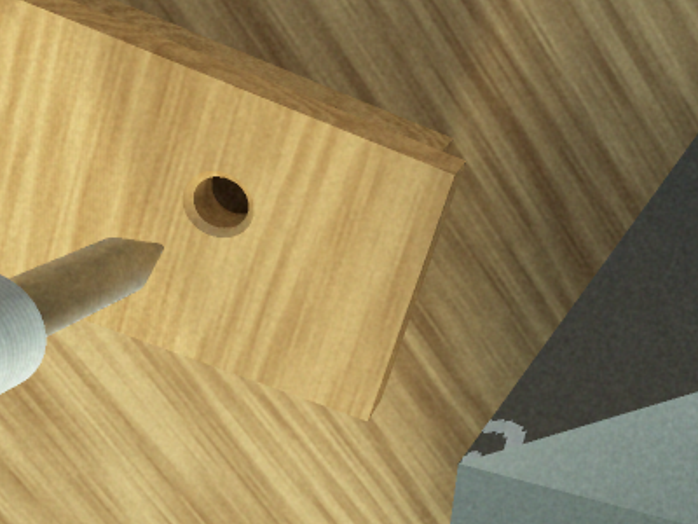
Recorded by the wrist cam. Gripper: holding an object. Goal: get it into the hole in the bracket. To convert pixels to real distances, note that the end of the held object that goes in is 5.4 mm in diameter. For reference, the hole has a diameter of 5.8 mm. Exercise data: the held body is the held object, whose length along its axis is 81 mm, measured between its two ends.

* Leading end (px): (159, 247)
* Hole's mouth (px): (218, 204)
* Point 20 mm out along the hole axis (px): (145, 260)
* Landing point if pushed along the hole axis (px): (217, 203)

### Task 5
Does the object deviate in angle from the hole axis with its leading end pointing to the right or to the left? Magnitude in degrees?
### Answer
3° right

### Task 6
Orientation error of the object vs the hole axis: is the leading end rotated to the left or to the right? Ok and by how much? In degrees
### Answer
3° right

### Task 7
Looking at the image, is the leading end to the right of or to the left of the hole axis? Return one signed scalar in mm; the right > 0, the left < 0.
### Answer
-0.1

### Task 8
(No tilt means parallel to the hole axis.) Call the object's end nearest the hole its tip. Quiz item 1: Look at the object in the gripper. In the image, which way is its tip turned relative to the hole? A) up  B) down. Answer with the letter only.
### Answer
B

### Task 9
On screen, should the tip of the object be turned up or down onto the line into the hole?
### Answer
up

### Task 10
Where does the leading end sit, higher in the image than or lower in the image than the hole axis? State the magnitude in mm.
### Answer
0.1 mm higher
